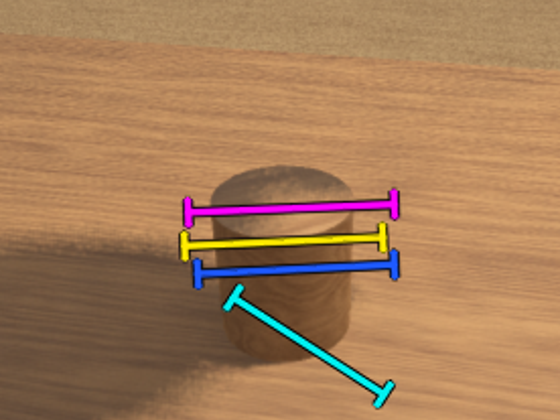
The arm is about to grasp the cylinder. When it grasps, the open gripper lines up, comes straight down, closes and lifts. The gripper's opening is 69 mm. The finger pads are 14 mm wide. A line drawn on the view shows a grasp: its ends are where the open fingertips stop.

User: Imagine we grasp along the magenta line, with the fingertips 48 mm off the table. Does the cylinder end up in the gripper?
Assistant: Yes.
